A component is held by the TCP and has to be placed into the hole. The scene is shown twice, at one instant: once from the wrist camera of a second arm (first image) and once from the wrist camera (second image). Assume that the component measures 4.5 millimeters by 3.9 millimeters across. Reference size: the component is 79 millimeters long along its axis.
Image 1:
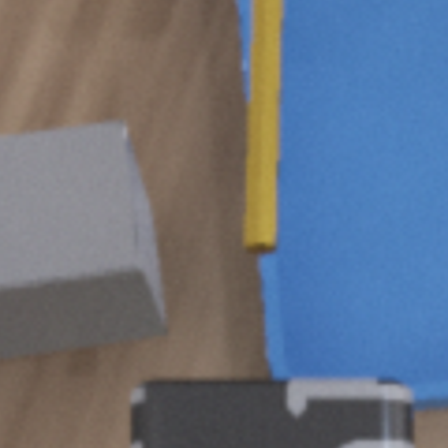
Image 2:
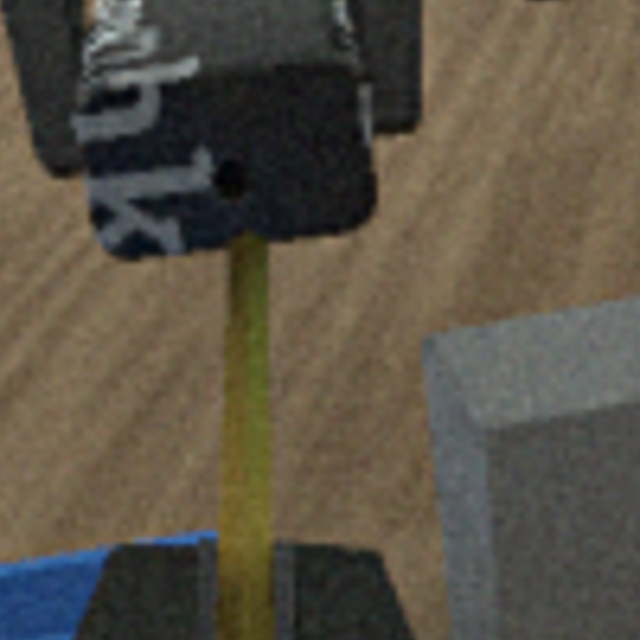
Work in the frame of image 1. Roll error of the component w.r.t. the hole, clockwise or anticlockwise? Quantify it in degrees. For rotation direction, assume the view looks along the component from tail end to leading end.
Can't tell exactly from this view: somewhere between 32° clockwise and 7° anticlockwise. A closer look or another angle would help.
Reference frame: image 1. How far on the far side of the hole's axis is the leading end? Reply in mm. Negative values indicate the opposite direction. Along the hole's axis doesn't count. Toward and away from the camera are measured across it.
+0.3
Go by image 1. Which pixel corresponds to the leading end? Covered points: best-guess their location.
(260, 250)
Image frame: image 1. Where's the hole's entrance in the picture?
(270, 402)
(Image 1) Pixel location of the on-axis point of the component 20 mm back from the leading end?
(265, 106)
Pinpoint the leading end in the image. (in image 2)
(247, 250)
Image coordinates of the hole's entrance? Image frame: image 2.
(232, 182)
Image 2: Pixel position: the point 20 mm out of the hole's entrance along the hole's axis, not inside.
(235, 250)
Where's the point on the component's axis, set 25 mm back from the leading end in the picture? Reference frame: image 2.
(247, 356)
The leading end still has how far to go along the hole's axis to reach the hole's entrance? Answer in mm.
19.8 mm
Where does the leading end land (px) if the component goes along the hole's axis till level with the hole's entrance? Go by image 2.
(243, 183)
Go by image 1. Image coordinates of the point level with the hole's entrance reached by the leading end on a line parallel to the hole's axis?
(260, 403)
